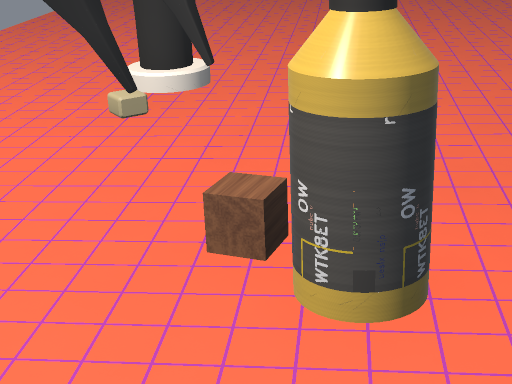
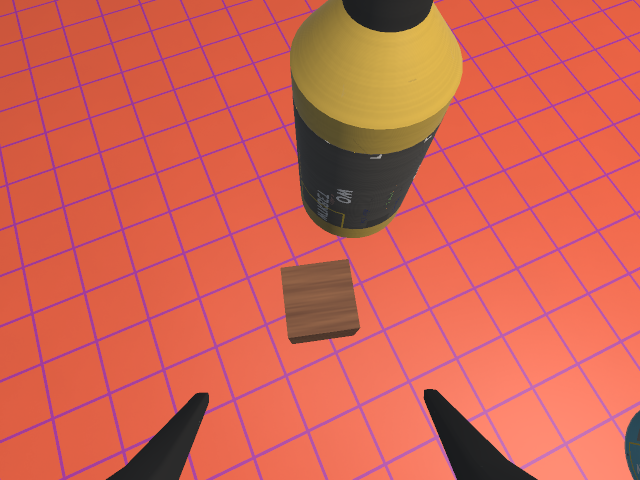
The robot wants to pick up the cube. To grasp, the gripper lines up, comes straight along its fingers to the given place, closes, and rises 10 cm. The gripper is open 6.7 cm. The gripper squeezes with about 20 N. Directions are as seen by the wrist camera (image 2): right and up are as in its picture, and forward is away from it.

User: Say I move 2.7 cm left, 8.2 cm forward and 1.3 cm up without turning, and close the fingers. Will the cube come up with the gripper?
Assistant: No.

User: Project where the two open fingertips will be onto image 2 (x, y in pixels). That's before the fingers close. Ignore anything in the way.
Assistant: [202, 309] and [331, 308]

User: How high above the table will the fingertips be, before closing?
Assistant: 1.6 cm
